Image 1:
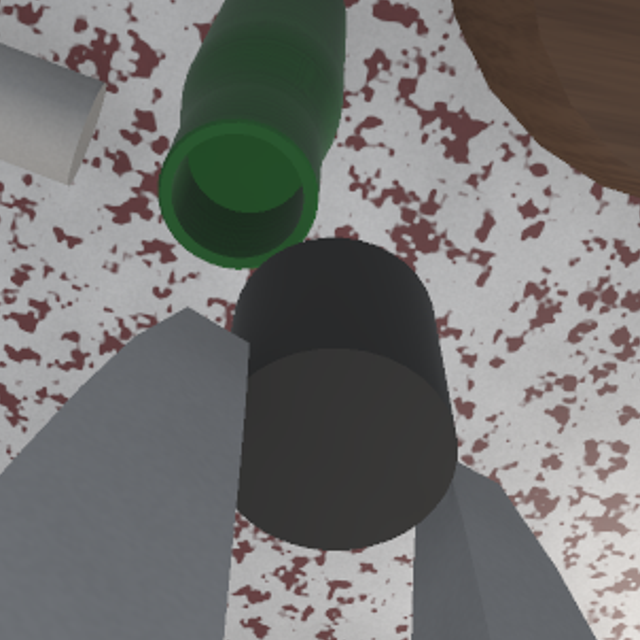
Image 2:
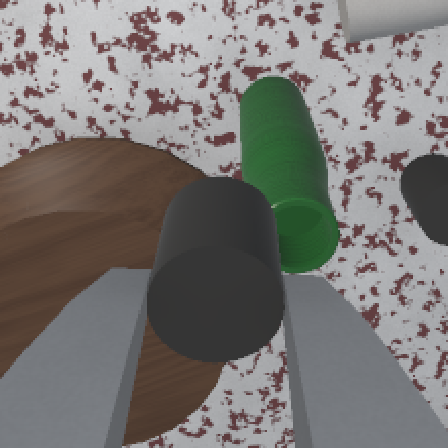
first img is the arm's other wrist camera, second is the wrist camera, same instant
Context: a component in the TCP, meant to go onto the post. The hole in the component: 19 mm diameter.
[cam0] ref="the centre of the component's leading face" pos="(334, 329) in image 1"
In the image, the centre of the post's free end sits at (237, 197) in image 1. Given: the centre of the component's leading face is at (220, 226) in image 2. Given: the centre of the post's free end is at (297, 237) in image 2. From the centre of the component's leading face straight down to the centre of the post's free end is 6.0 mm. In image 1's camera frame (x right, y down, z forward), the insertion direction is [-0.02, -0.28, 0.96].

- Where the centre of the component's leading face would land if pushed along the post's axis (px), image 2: (220, 212)
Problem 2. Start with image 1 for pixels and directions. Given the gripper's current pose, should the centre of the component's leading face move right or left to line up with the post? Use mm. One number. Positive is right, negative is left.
-12.8
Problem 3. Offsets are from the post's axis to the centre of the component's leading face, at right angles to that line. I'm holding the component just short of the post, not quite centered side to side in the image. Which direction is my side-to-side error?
Rightward.
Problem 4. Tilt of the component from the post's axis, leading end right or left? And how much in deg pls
Left, 1°
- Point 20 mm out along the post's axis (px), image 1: (217, 273)
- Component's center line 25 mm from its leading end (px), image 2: (215, 304)
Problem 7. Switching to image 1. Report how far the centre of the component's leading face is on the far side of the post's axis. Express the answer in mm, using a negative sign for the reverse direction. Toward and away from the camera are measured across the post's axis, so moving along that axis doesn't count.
11.8
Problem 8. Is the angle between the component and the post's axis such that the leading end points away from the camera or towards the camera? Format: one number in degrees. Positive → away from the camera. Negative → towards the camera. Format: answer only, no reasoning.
1
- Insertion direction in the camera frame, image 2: [-0.01, -0.30, 0.96]
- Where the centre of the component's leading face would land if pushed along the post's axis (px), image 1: (335, 305)
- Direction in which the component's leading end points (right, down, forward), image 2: [0.00, -0.32, 0.95]
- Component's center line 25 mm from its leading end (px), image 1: (335, 451)
